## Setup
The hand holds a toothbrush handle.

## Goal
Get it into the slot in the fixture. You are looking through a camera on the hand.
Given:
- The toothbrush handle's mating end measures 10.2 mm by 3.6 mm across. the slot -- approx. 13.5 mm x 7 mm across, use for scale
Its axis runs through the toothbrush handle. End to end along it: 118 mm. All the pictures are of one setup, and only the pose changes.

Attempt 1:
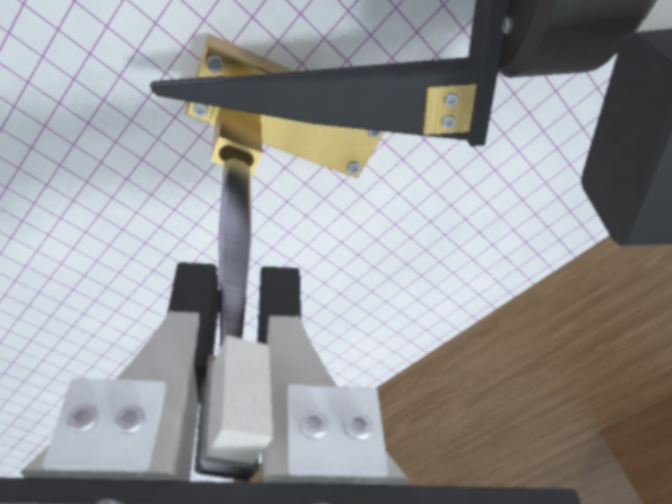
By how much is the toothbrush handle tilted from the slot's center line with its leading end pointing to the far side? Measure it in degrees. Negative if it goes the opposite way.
0
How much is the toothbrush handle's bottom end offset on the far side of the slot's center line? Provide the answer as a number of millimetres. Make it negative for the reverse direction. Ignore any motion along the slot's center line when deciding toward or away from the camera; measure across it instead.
0
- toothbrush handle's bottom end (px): (237, 162)
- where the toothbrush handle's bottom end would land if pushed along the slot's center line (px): (237, 157)
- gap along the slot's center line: 4 mm

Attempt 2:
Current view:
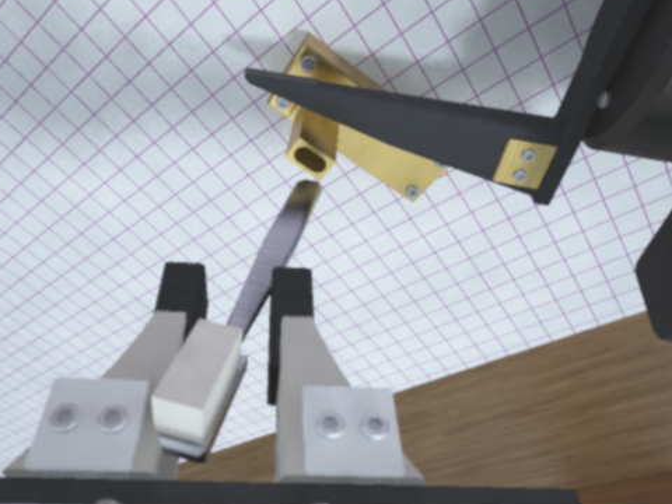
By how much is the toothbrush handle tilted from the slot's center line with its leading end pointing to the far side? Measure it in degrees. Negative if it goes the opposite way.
6
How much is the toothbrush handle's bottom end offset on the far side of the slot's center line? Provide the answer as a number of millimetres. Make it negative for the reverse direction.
4
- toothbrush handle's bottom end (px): (311, 182)
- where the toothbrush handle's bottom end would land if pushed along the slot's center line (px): (313, 169)
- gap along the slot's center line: 10 mm

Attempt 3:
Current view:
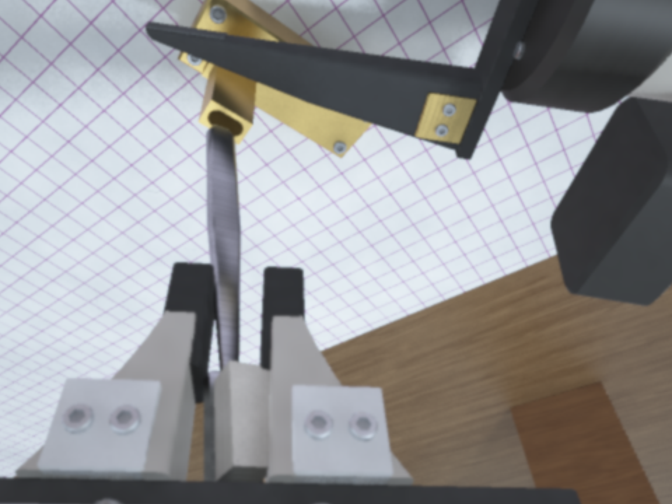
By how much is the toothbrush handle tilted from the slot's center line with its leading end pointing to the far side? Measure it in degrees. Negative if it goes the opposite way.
-2
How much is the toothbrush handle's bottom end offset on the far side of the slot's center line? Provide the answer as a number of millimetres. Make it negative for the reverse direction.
-2
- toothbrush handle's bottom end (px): (220, 129)
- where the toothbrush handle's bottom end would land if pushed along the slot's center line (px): (222, 117)
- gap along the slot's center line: 8 mm

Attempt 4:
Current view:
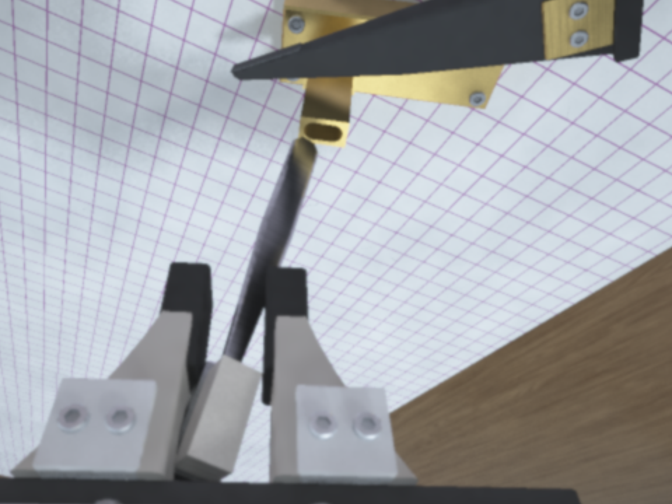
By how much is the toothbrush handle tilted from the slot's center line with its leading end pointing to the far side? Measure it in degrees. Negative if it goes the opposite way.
3
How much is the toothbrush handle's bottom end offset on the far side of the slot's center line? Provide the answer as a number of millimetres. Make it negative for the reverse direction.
3
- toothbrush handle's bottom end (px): (307, 142)
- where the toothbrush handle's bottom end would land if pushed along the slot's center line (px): (308, 137)
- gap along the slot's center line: 2 mm
